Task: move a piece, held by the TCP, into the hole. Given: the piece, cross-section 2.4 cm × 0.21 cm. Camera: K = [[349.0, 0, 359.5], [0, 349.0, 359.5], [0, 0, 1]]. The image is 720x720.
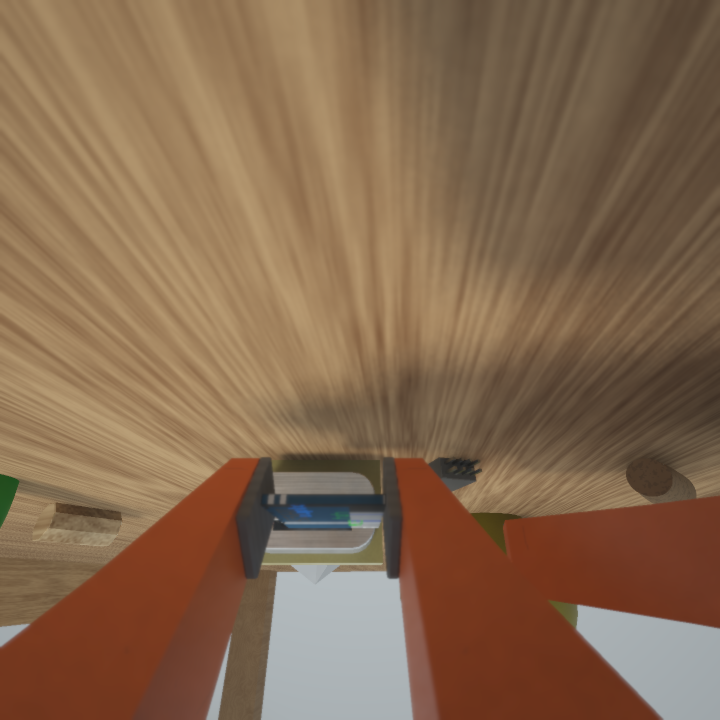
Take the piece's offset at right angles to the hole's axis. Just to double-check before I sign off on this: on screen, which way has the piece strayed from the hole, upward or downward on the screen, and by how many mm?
Downward, 2.1 mm

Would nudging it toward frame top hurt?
No

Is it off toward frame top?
No

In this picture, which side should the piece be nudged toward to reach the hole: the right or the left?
It should be nudged toward the left.

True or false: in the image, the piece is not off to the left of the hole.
True
